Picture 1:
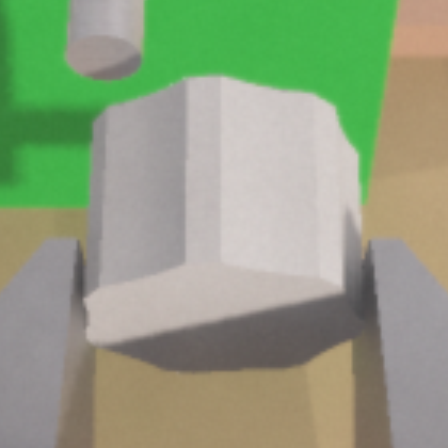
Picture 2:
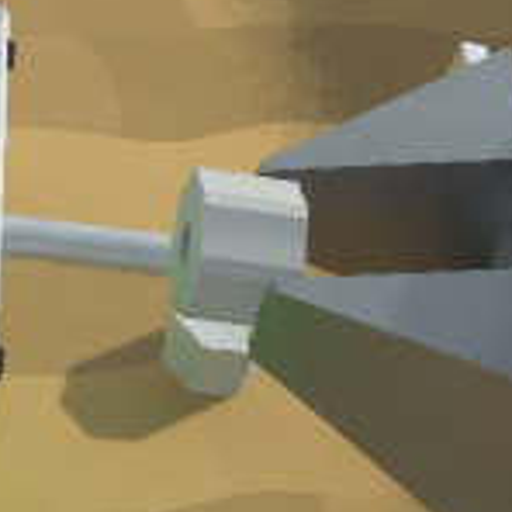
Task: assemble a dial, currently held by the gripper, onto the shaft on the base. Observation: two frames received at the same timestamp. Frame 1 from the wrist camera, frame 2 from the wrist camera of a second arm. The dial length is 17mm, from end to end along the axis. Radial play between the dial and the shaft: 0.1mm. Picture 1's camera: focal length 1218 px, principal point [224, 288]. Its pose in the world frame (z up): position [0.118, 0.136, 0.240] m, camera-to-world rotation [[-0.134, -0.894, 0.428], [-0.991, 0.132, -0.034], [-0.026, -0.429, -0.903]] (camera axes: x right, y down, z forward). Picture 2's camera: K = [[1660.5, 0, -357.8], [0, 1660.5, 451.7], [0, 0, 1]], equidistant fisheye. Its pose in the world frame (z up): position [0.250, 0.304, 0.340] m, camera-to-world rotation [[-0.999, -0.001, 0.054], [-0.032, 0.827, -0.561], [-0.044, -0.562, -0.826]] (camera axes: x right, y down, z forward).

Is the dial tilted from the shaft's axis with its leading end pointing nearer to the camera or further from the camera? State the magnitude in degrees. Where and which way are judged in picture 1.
1 degree nearer

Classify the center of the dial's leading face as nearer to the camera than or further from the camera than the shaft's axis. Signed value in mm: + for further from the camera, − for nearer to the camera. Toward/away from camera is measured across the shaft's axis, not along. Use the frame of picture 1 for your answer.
6.5

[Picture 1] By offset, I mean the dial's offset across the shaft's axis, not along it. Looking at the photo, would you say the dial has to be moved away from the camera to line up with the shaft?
No
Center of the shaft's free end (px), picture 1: [104, 58]
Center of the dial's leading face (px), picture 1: [221, 150]
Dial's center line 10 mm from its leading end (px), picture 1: [221, 249]
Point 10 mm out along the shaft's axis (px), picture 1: [98, 156]
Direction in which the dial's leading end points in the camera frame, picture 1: [0.00, -0.91, 0.41]
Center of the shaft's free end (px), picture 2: [166, 256]
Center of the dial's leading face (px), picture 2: [185, 243]
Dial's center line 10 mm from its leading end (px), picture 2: [244, 251]
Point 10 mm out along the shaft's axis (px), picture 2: [229, 264]
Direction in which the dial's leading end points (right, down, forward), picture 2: [-0.99, -0.12, 0.11]
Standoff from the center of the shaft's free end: 4.9 mm
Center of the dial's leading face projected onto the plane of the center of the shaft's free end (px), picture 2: [155, 239]
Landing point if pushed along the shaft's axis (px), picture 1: [221, 105]

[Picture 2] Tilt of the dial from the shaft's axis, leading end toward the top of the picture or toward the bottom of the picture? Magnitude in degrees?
1 degree up
